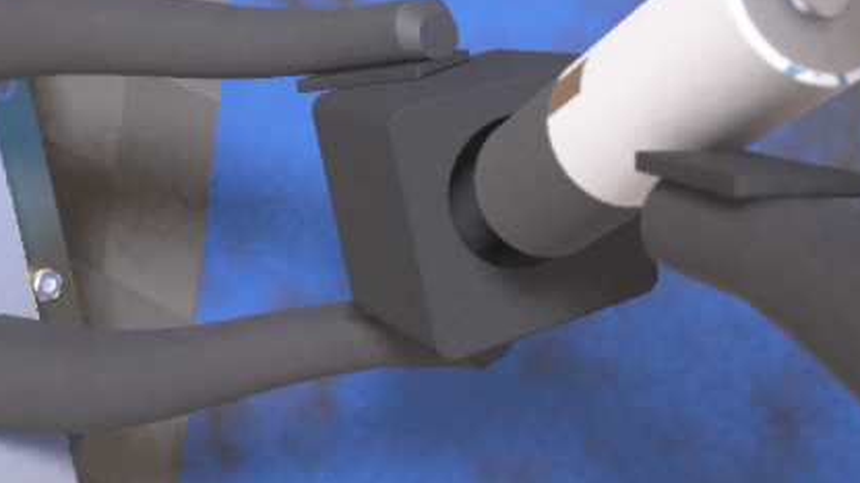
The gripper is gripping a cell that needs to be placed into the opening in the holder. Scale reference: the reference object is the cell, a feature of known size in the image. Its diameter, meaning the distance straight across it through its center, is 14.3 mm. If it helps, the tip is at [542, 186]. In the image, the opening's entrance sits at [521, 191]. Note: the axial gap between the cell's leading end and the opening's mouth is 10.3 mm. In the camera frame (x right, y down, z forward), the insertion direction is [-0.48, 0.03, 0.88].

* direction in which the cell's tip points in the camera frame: [-0.46, 0.40, 0.79]

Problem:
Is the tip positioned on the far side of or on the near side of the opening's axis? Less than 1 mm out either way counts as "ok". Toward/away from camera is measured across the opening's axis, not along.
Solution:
near side

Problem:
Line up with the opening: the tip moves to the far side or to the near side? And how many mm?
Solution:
2.5 mm to the far side
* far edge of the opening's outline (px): [589, 208]
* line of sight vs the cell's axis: 28°
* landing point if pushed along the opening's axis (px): [503, 175]
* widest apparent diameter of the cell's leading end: 146 px
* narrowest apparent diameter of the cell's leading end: 130 px

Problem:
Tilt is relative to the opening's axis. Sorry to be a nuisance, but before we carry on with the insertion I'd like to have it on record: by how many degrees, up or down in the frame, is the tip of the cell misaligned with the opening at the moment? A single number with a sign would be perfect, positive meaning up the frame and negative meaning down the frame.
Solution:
-21°
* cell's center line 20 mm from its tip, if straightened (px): [634, 209]
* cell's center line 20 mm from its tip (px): [631, 121]
